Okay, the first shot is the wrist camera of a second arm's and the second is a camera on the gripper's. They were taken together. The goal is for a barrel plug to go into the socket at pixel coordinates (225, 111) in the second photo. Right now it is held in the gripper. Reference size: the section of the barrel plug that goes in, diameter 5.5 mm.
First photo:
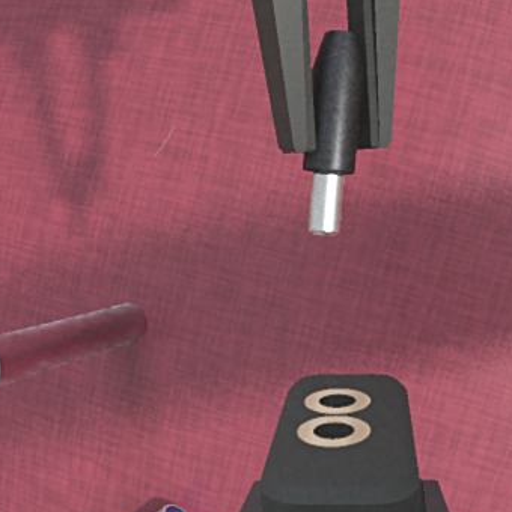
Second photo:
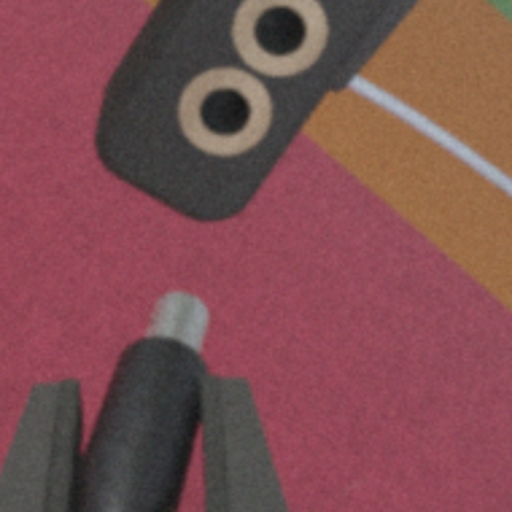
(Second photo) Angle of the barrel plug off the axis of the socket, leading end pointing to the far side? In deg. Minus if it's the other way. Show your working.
Leading end at (182, 310)
20 mm back along its center line: (144, 436)
If it were straight, that would be at (179, 426)
The difference has a component of 11.5 px to the far side
At about 9.4 px/mm, that's 11.5 / 9.4 = 1.2 mm
Its tail end leans asin(1.2 / 20) = 3° that way, so its leading end points to the near side
Answer: -3

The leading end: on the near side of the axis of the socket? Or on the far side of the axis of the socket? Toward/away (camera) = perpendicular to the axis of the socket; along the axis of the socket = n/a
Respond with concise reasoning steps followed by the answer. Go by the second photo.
The second photo: leading end at (182, 310), socket at (225, 111)
The first photo: leading end at (323, 235), socket at (337, 400)
Let g be the gap along the axis, d the offset away from the second photo's camera, and s the offset to the right in the second photo
s ≈ -4.9 mm
In the second photo it looks 19.6 mm out along the axis: 0.34 g + 0.94 d + 0.05 s = 19.6
In the first photo it looks 28.0 mm out along the axis: 0.93 g + 0.32 d - 0.19 s = 28.0
Solving: g = 24.9 mm, d = 12.1 mm
Answer: far side

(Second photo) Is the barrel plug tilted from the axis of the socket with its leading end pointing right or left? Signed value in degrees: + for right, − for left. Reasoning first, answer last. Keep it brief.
Leading end at (182, 310)
20 mm back along its center line: (144, 436)
If it were straight, that would be at (179, 426)
The difference has a component of 35.8 px left
At about 11.61 px/mm, that's 35.8 / 11.61 = 3.1 mm
Its tail end leans asin(3.1 / 20) = 9° that way, so its leading end points right
Answer: 9

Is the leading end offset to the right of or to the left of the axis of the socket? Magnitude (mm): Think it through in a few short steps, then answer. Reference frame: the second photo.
Leading end at (182, 310), socket at (225, 111)
Gap along the axis ≈ 25.0 mm
Pushed straight in, it lands at (185, 206)
Its miss has a component of 41.4 px left
Scale that way ≈ 8.52 px/mm
Offset = 41.4 / 8.52 = 4.9 mm
Answer: 4.9 mm left
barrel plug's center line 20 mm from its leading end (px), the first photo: (333, 119)
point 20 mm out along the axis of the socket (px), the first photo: (334, 278)
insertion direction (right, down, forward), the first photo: [0.01, 0.94, 0.34]
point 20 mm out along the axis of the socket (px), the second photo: (229, 180)
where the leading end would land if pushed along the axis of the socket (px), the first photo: (327, 374)

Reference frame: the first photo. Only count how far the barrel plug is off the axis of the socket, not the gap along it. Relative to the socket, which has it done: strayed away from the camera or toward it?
away

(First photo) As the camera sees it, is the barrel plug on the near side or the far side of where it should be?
the far side
